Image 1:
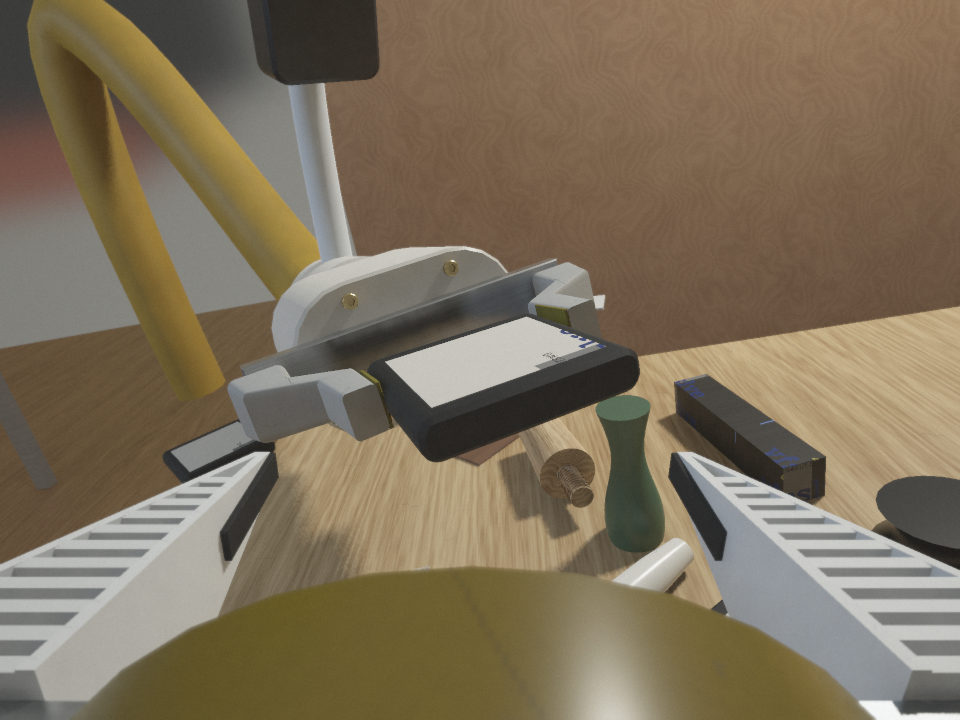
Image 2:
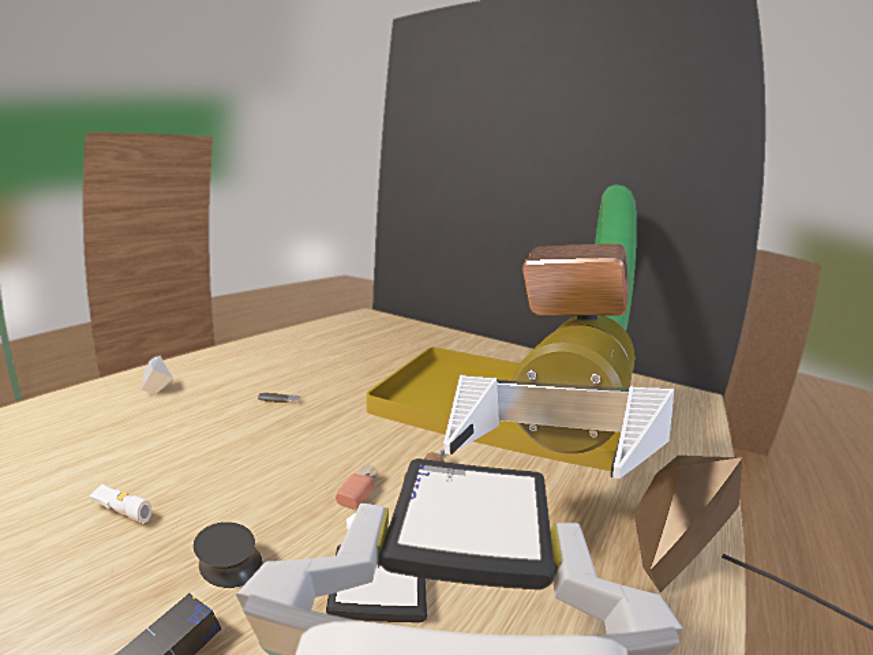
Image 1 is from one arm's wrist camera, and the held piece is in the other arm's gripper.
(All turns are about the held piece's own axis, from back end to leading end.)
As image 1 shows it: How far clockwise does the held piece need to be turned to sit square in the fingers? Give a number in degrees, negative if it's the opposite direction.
-2

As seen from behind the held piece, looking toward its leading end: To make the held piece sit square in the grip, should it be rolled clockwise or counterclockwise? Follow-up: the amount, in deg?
clockwise, 2 deg
